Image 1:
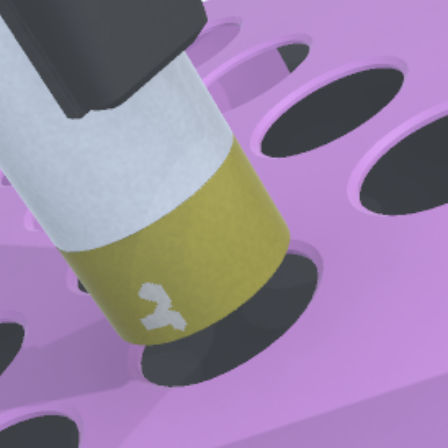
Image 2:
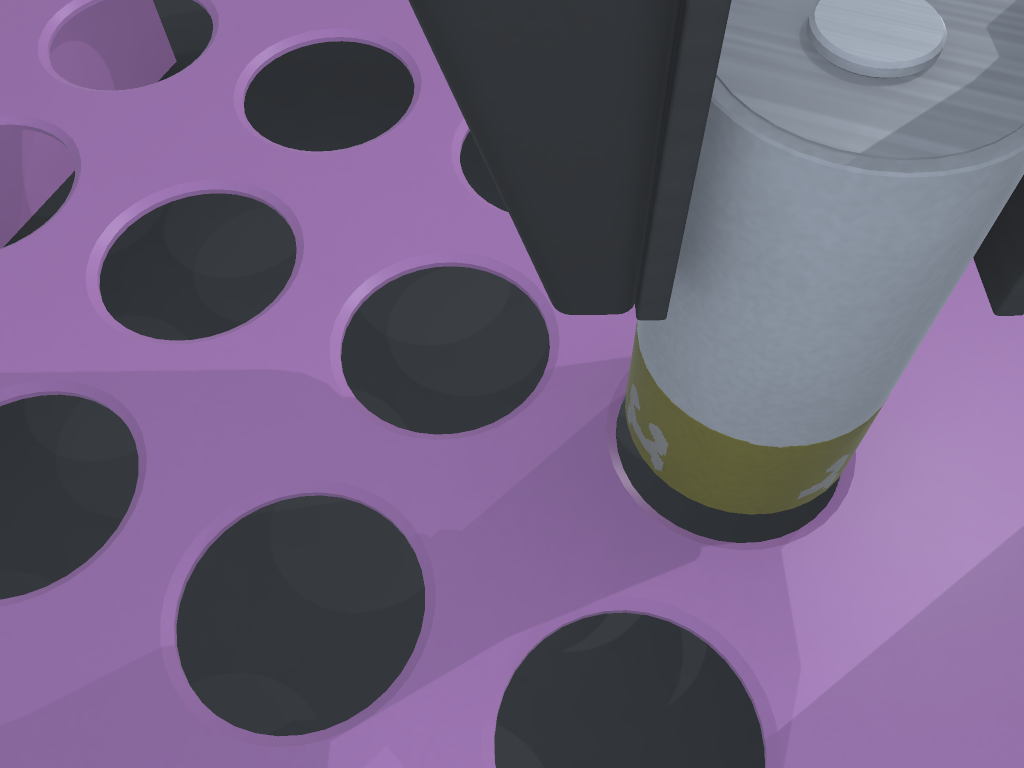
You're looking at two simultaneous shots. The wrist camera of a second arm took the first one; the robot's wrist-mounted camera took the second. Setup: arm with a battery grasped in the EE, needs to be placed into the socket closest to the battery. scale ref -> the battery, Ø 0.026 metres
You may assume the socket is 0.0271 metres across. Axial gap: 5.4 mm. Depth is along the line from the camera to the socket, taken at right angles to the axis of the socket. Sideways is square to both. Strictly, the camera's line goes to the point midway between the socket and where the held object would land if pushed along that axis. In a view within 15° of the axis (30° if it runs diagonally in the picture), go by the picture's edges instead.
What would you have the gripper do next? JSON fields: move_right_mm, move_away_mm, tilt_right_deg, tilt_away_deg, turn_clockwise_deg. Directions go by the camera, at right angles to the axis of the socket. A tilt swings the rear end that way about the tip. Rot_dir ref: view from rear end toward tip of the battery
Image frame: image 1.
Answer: {"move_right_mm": 0.1, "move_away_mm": 0.0, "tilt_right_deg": 0, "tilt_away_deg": 0, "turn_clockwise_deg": 0}
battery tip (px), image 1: [202, 279]
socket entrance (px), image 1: [223, 309]
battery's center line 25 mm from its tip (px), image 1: [100, 120]
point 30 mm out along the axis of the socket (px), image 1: [103, 123]
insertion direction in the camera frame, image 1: [0.47, 0.77, 0.43]
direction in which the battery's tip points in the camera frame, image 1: [0.47, 0.77, 0.43]
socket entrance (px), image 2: [729, 434]
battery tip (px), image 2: [738, 411]
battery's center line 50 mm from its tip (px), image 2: [872, 37]
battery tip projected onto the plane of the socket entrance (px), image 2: [730, 435]
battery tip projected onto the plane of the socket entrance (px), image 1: [222, 310]
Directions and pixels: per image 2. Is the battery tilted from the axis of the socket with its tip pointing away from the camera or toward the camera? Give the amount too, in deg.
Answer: away, 0.2 degrees
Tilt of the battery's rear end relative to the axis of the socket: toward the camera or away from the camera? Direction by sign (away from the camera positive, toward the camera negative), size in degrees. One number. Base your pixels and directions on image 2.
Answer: -0.2
